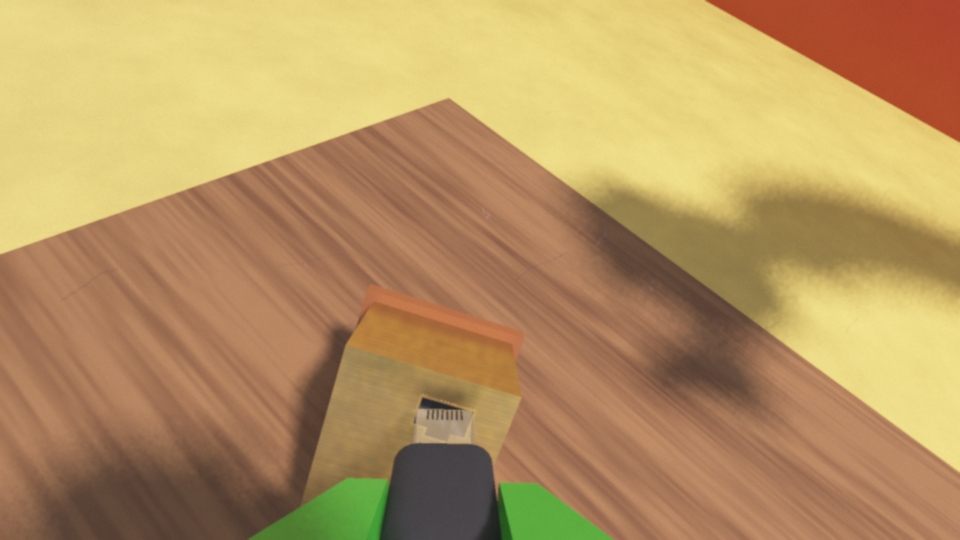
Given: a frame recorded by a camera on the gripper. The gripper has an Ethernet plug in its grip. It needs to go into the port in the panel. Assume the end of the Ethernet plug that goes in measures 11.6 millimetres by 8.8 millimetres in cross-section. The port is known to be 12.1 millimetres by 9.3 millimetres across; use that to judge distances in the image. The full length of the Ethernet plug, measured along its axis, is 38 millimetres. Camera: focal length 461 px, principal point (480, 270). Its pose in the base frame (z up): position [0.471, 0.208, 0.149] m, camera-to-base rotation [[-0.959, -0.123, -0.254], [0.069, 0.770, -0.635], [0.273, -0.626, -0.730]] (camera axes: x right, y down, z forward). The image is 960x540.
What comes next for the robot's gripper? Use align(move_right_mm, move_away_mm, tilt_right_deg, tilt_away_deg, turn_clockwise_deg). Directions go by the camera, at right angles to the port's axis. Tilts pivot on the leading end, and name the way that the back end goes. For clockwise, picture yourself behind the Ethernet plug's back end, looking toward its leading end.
align(-0.3, 2.2, -3, 1, 15)
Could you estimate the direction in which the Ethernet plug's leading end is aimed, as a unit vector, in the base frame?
[-0.16, -0.82, -0.55]
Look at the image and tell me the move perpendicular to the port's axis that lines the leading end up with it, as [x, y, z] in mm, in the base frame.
[0.2, 1.2, -1.8]
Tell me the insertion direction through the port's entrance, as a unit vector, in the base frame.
[-0.21, -0.82, -0.54]
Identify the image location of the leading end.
(444, 422)
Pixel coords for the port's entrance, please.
(443, 417)
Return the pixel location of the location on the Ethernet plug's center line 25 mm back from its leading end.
(441, 512)
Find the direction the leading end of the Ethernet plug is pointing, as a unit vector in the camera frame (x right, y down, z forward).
[-0.06, -0.27, 0.96]
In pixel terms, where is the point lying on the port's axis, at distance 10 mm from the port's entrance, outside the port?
(439, 445)
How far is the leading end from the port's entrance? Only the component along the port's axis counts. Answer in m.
0.0051 m
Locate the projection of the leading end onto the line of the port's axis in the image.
(441, 431)
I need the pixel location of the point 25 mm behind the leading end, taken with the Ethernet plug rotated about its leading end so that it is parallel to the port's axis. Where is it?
(433, 512)
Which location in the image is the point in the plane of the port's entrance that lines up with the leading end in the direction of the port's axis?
(445, 409)
